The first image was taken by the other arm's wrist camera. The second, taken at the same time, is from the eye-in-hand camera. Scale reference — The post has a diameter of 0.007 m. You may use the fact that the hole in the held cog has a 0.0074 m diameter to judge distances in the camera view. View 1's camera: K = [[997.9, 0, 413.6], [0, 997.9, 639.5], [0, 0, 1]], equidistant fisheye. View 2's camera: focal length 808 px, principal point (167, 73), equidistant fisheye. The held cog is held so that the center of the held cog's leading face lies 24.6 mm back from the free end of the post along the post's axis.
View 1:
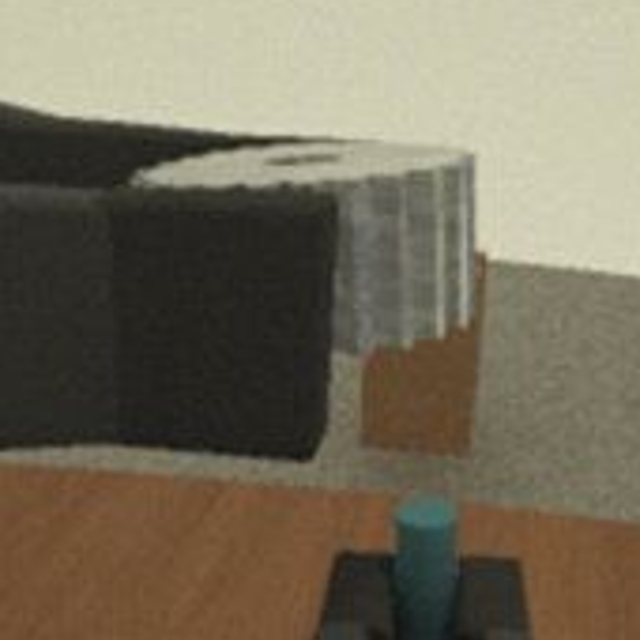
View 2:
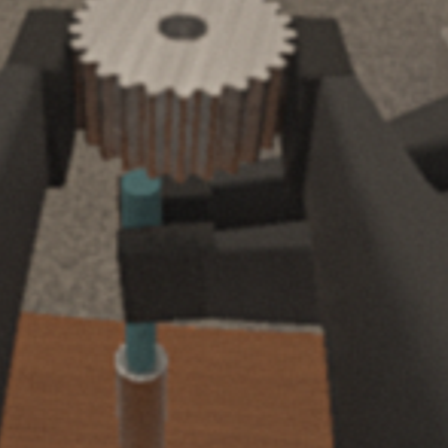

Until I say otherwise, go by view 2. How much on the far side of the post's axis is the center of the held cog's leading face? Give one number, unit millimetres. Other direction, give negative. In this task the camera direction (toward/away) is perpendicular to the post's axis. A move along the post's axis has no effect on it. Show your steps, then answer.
View 2: leading end at (179, 109), post at (140, 182)
View 1: leading end at (311, 310), post at (426, 512)
Let g be the gap along the axis, d the offset away from view 2's camera, and s the offset to the right in view 2
s ≈ 6.1 mm
In view 2 it looks 10.9 mm out along the axis: 0.74 g + 0.67 d - 0.02 s = 10.9
In view 1 it looks -11.3 mm across the axis (right is positive): 1.0 d - 0.05 s = -11.3
Solving: g = 24.8 mm, d = -11.0 mm
Final answer: -11.0
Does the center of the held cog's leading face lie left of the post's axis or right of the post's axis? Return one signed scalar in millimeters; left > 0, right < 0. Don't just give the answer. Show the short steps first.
Leading end at (179, 109), post at (140, 182)
Gap along the axis ≈ 24.6 mm
Pushed straight on, it lands at (175, 226)
Its miss has a component of 35.1 px right
Scale that way ≈ 5.73 px/mm
Offset = 35.1 / 5.73 = 6.1 mm
Final answer: -6.1
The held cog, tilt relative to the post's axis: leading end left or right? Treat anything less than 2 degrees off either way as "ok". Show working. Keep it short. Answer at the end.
Leading end at (179, 109)
10 mm back along its center line: (181, 55)
If it were straight, that would be at (181, 53)
The difference has a component of 0.3 px right
At about 6.98 px/mm, that's 0.3 / 6.98 = 0.0 mm
Its rear end leans asin(0.0 / 10) = 0° that way
Final answer: ok
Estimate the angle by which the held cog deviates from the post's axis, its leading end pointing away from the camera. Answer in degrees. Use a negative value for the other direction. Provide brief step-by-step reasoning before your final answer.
Leading end at (179, 109)
10 mm back along its center line: (181, 55)
If it were straight, that would be at (181, 53)
The difference has a component of 1.2 px closer to the camera
At about 3.78 px/mm, that's 1.2 / 3.78 = 0.3 mm
Its rear end leans asin(0.3 / 10) = 2° that way, so its leading end points farther from the camera
Final answer: 2
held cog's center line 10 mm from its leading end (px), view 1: (306, 209)
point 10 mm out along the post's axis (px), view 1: (428, 429)
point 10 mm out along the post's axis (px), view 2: (140, 139)
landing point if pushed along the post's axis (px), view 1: (319, 534)
